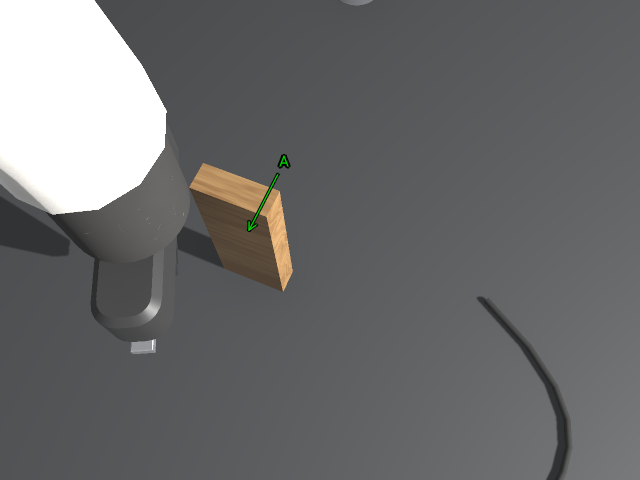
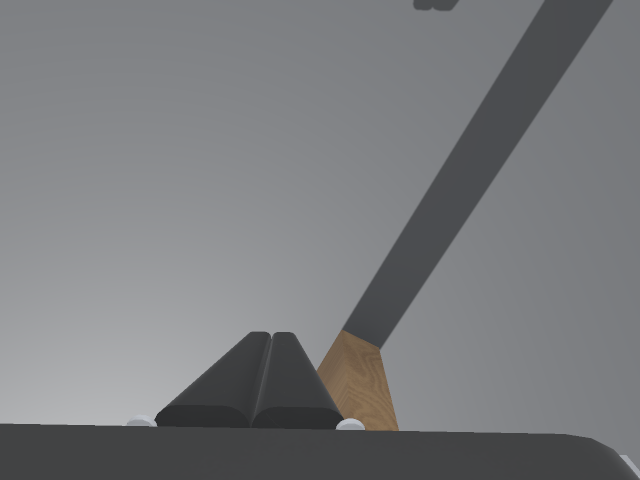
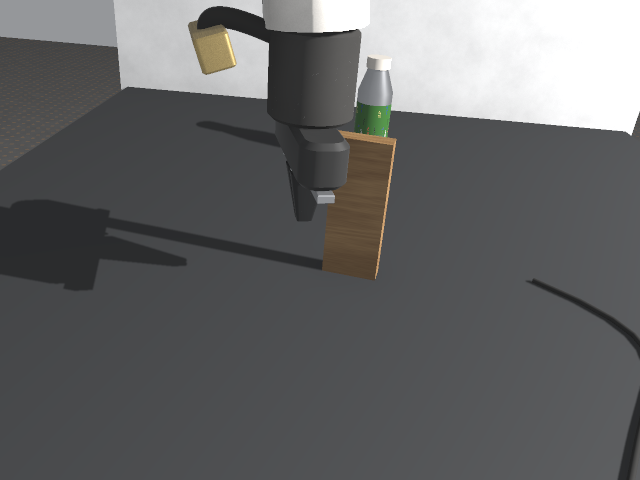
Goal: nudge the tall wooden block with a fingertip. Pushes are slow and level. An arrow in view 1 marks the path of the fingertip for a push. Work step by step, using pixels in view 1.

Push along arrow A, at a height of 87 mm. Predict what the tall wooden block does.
Center of mass: (248, 235)
Path: (277, 174) to (249, 230)
The push is 87 mm up, and the edge of the base is 9 mm past the center of mass.
Tipping takes table friction over about 0.1, and most tables have more.
Answer: It starts to tip over.
